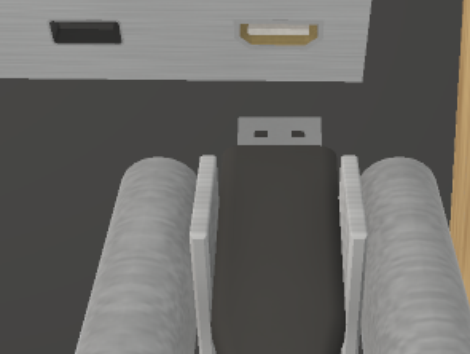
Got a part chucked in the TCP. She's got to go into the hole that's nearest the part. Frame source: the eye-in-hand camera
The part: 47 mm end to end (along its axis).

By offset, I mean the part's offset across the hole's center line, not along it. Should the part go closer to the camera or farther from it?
Closer

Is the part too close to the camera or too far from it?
Too far

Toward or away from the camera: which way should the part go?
Toward the camera
